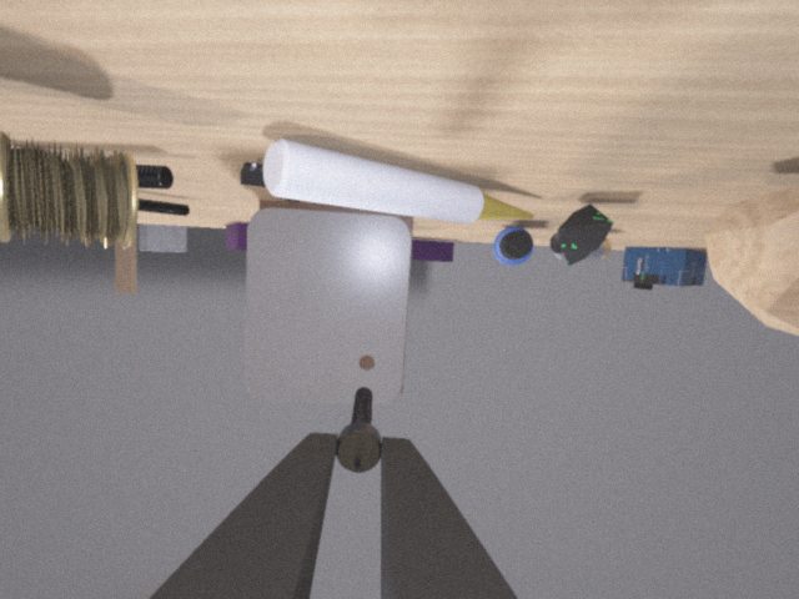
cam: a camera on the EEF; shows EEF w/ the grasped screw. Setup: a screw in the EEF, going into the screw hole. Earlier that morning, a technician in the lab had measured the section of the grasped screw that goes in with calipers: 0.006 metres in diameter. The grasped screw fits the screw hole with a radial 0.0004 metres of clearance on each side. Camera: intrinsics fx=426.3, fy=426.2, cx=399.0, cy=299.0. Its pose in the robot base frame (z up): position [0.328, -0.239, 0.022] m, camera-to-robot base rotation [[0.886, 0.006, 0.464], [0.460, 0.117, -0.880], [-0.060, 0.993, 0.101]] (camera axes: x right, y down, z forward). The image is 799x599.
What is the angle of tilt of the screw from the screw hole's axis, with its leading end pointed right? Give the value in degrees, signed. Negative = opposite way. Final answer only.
0.1

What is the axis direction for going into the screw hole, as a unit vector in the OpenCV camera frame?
[-0.05, -0.10, 0.99]

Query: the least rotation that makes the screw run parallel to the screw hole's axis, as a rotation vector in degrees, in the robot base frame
[-1, -1, 0]

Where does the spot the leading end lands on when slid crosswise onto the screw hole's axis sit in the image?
(364, 390)

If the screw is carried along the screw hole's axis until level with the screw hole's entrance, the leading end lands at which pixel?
(366, 366)

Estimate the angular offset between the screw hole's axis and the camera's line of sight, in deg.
14.5 deg

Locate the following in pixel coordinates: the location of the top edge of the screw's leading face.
(363, 386)

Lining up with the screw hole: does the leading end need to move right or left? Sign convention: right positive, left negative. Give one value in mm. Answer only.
0.1

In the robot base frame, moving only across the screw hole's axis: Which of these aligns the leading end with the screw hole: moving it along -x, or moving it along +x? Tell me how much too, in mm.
0.0 mm

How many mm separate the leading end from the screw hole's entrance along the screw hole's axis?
Hard to tell from nearly end-on: about 30 to 50 mm. A side view would settle it.

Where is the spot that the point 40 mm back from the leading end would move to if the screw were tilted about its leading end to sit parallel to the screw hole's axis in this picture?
(358, 447)

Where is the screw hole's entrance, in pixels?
(366, 362)

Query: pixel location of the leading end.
(363, 394)

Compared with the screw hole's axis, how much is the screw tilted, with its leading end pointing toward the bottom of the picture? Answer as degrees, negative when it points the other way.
-1.5

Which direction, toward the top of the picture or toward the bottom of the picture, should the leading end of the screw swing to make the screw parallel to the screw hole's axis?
down

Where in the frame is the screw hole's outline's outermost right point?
(374, 362)

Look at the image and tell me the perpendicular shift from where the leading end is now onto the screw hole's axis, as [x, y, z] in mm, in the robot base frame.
[0.0, 0.0, -1.7]

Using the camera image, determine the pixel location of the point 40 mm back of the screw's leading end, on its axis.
(358, 451)
